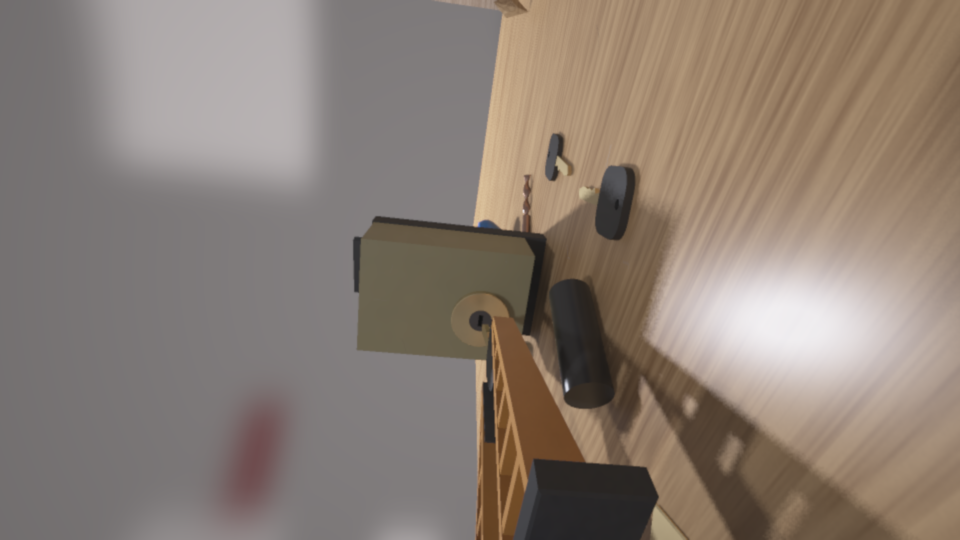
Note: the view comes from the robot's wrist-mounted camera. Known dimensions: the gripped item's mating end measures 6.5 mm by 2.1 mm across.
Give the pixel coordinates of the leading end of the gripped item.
(484, 326)
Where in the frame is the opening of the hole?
(480, 320)
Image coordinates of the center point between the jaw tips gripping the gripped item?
(496, 355)
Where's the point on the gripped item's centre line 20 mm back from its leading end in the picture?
(488, 337)
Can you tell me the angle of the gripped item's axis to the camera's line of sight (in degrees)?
17
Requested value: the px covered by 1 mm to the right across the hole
1.8
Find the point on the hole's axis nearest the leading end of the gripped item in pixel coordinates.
(481, 332)
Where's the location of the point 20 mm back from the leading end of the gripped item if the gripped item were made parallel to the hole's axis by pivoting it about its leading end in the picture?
(487, 345)
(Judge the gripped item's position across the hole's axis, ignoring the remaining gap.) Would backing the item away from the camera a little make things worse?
No
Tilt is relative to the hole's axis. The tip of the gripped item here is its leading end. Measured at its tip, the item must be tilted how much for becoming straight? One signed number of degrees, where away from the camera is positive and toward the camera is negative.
-10°
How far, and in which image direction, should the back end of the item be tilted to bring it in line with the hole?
4° to the left
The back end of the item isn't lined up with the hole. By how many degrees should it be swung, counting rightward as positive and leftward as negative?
-4°
